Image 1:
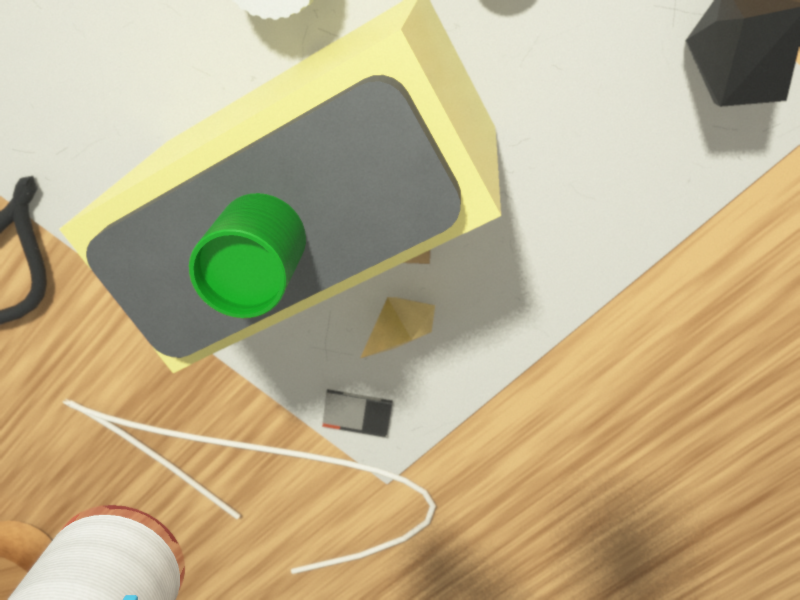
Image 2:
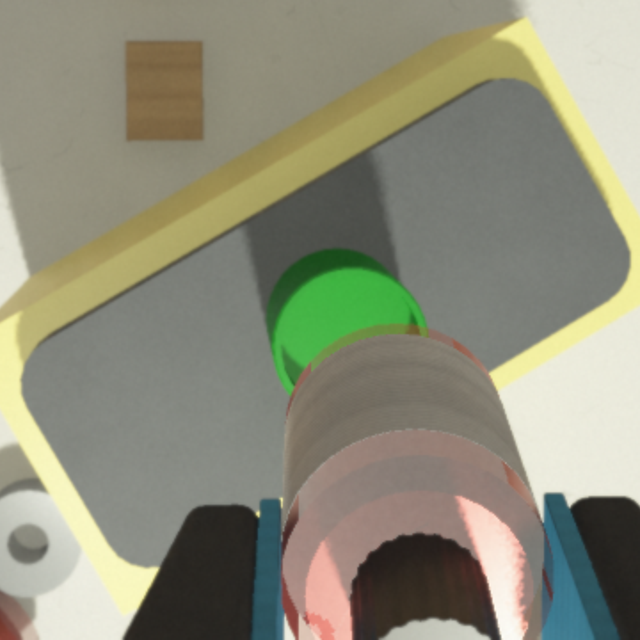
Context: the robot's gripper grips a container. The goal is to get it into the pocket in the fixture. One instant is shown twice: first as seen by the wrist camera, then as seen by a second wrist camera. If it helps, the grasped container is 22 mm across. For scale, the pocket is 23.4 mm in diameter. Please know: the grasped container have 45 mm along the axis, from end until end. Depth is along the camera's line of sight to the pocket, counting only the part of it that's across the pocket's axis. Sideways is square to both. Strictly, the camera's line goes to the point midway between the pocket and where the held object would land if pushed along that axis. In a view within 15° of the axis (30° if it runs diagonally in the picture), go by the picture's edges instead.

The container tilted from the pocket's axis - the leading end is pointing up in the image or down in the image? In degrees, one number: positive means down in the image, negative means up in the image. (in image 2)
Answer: -11
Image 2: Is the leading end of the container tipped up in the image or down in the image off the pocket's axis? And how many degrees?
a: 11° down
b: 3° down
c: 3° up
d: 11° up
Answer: d
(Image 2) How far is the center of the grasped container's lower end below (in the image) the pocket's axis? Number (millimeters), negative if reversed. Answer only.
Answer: -8.9
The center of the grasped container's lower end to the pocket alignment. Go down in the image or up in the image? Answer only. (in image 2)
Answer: down
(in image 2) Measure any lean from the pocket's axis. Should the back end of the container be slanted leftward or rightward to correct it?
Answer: It should be slanted rightward.
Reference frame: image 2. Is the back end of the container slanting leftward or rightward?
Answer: It slants leftward.
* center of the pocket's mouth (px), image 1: (236, 275)
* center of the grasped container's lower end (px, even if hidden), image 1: (124, 555)
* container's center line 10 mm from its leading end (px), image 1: (101, 593)
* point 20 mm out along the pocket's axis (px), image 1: (214, 311)
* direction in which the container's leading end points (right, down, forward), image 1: [0.02, -0.29, 0.96]
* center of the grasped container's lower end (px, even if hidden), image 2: (393, 418)
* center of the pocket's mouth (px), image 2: (351, 345)
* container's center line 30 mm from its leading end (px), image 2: (416, 573)
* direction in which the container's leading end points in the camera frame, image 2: [-0.01, -0.20, 0.98]
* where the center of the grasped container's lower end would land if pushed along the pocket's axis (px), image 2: (323, 292)
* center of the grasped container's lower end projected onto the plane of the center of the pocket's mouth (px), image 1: (256, 306)
